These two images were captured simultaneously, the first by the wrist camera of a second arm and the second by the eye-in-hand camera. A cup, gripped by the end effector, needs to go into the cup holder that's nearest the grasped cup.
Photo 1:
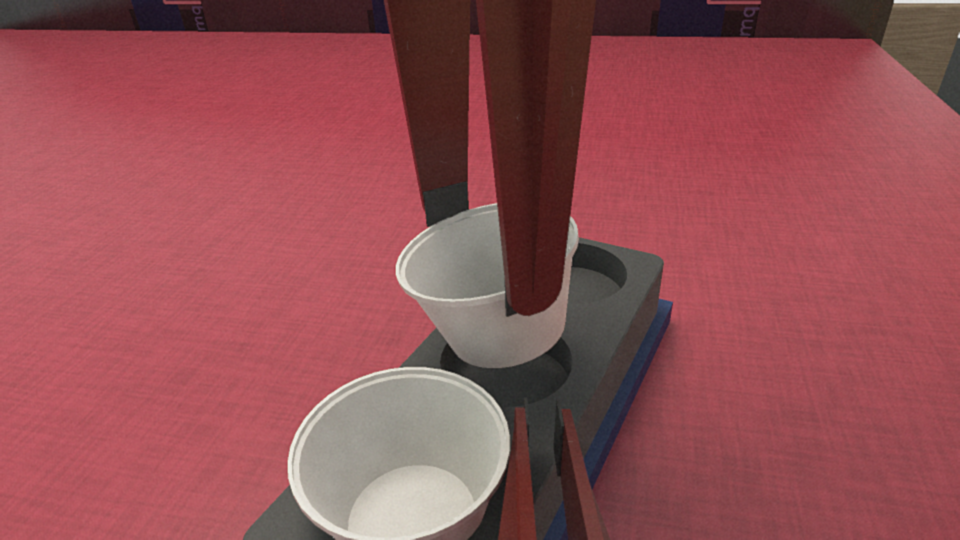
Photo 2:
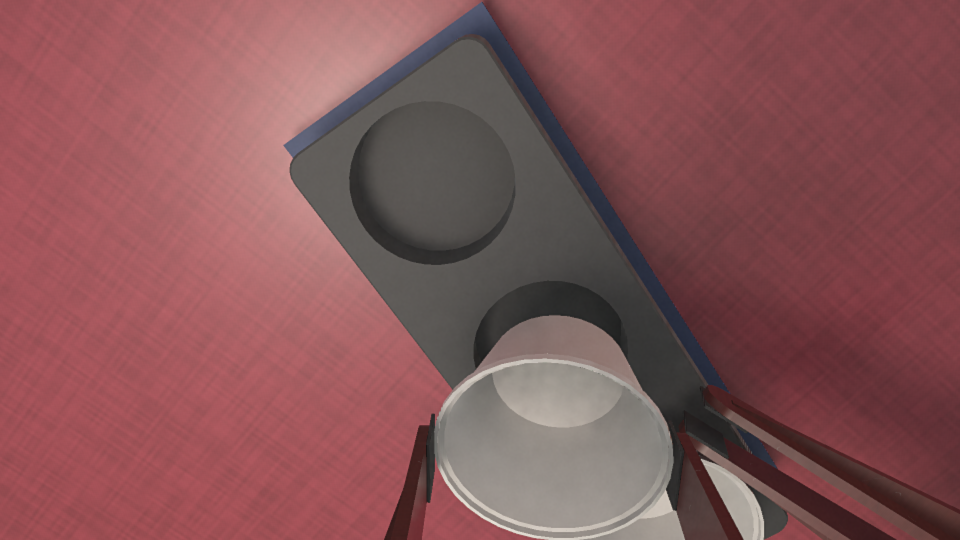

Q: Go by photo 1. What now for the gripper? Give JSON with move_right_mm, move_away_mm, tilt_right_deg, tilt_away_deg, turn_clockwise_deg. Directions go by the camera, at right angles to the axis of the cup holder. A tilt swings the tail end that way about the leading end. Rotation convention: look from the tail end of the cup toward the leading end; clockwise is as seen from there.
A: {"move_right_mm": -0.9, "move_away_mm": 0.9, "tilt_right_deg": 11, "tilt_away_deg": -2, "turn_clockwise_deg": 0}
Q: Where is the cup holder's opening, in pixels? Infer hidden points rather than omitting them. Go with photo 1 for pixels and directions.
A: (505, 358)
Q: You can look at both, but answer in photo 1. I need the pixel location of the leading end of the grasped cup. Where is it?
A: (507, 328)
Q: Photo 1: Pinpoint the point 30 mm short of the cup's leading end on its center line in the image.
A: (488, 257)
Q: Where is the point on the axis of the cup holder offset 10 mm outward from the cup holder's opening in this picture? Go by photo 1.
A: (505, 337)
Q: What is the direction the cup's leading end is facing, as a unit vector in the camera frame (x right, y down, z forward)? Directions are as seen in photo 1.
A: [0.24, 0.83, 0.51]
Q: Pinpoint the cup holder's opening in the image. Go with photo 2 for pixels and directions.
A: (550, 352)
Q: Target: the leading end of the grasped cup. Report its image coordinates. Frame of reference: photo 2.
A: (557, 374)
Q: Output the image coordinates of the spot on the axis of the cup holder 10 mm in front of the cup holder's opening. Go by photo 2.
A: (552, 367)
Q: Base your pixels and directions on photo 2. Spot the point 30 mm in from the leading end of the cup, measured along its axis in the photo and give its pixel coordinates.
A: (551, 444)
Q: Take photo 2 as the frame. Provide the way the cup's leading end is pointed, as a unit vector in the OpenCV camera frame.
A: [0.15, -0.48, 0.87]
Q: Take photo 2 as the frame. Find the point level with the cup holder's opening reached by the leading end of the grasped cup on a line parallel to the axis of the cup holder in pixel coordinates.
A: (554, 352)
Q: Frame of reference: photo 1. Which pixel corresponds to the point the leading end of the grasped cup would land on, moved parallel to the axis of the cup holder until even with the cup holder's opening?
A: (508, 360)
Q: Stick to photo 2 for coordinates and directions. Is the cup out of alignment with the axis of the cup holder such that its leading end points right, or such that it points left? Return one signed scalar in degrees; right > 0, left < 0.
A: 8
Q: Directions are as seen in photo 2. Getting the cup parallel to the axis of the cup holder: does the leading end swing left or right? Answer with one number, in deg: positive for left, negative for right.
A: 8
